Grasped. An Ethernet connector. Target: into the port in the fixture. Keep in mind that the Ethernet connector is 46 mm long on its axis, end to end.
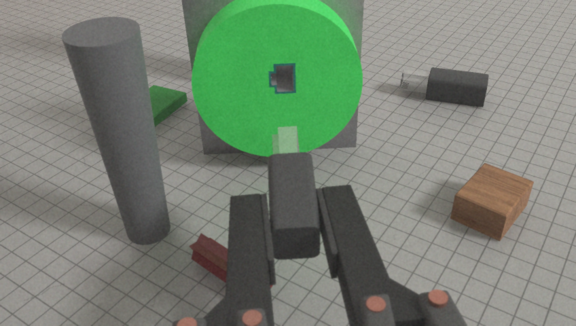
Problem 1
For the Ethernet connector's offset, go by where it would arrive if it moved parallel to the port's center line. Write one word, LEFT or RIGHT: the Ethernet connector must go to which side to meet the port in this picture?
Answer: RIGHT
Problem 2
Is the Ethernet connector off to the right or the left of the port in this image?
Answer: The left
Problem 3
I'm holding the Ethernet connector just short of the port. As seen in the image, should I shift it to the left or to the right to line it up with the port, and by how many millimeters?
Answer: To the right, 0.8 mm
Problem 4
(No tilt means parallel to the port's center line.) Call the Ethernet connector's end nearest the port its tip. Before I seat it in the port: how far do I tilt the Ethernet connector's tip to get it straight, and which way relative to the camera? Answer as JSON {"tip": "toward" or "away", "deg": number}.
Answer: {"tip": "away", "deg": 9}
